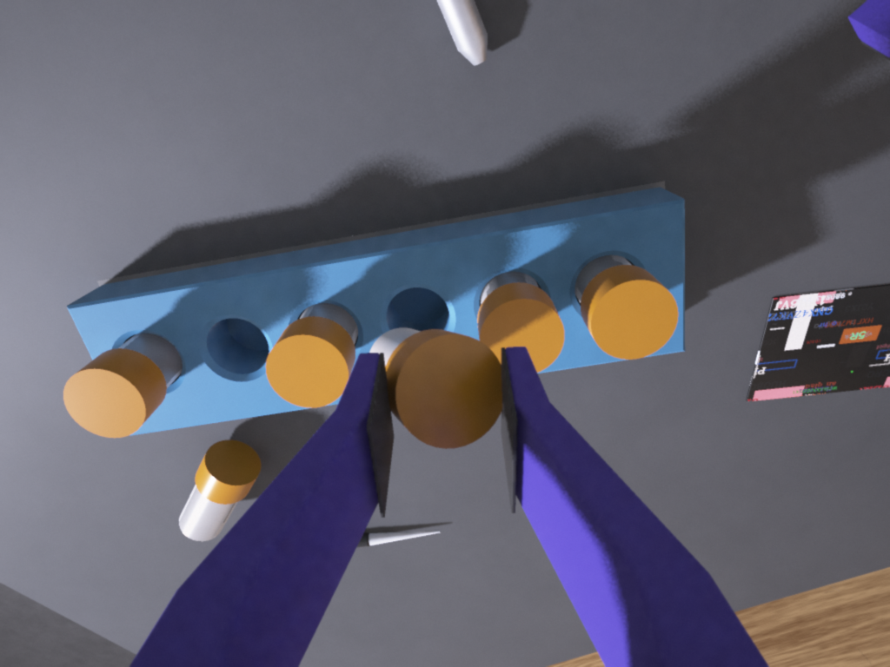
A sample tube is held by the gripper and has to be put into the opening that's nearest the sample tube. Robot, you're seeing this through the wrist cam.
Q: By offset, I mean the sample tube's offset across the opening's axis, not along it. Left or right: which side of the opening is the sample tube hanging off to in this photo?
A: left
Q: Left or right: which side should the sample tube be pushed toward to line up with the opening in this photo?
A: right
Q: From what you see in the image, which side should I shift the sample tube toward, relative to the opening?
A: The right
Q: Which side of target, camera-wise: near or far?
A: Far.
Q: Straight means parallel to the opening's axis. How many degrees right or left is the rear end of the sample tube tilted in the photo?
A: 14° right.
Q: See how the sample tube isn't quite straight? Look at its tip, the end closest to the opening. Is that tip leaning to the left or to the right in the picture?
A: Left
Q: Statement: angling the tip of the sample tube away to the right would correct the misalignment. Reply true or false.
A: true
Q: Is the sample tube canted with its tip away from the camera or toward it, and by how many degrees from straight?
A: Tip away from the camera, 22°
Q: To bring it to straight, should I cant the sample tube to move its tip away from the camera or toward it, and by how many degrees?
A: Tip toward the camera, 22°
